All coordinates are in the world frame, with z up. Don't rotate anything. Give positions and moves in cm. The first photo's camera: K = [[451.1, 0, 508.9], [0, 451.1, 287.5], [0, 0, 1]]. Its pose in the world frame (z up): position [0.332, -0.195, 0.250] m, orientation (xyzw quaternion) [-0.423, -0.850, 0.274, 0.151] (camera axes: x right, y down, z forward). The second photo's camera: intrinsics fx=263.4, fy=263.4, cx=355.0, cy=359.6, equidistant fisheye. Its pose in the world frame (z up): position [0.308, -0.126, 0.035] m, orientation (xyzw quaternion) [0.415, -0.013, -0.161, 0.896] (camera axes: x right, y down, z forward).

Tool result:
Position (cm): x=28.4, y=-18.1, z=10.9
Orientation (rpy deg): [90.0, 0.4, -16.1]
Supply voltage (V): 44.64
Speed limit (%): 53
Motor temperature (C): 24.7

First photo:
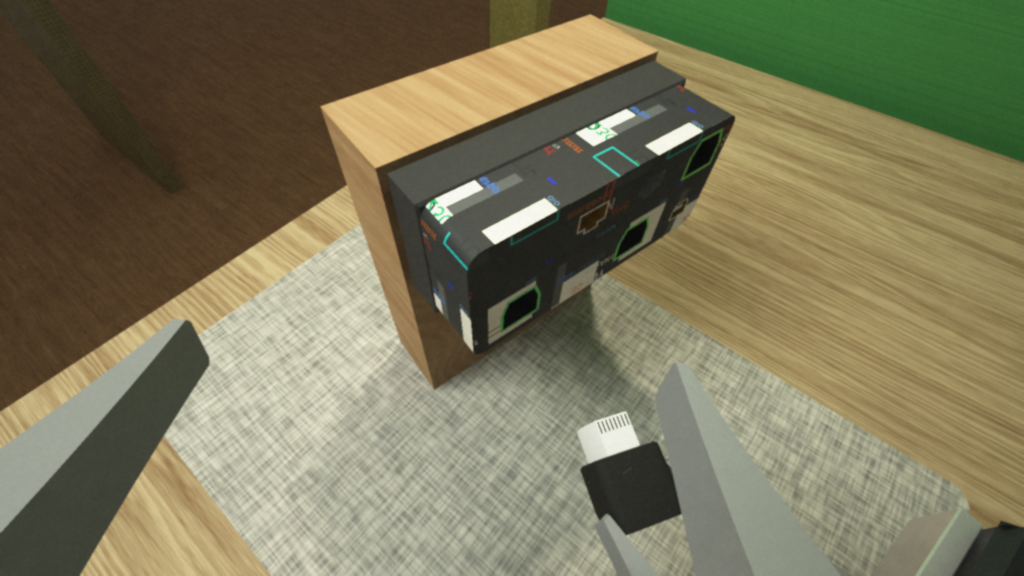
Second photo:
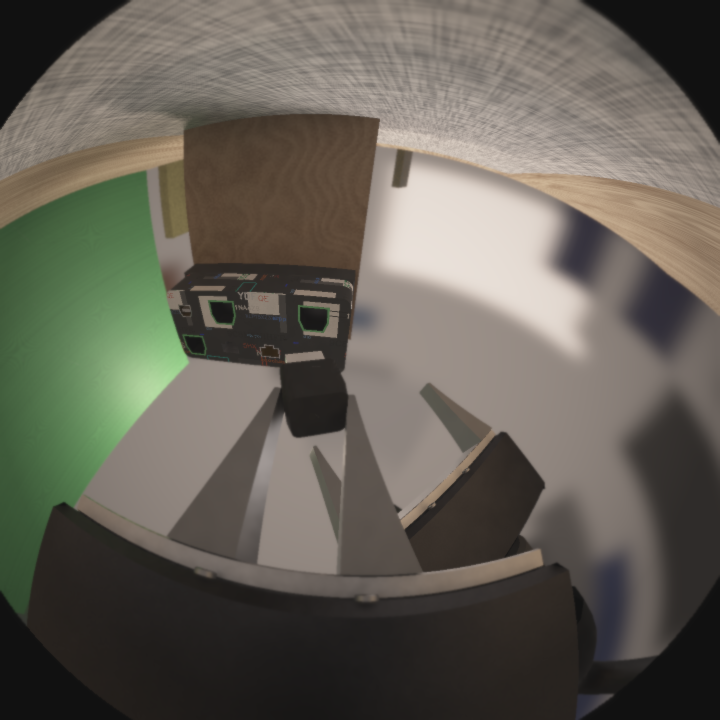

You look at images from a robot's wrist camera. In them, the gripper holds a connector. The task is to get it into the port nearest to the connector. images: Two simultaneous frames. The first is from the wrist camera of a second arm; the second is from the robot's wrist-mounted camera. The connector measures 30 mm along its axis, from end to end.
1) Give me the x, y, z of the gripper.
x=28.4, y=-18.1, z=10.9
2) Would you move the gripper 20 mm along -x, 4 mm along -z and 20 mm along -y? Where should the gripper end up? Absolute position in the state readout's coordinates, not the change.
x=26.4, y=-20.1, z=10.5
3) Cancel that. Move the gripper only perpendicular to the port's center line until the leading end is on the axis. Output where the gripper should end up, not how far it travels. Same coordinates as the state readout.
x=28.1, y=-18.0, z=11.5
